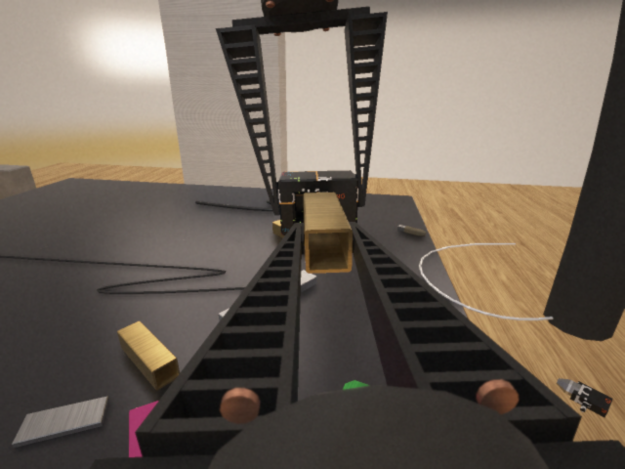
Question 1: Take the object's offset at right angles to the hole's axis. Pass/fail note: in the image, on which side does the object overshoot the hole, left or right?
Right
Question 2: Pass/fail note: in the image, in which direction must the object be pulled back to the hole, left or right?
Left
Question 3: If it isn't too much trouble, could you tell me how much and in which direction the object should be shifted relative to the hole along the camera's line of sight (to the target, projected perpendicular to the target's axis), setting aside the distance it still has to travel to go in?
5.8 mm away from the camera
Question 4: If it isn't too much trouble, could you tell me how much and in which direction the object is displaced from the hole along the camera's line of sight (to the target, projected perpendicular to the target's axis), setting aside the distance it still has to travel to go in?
5.8 mm toward the camera
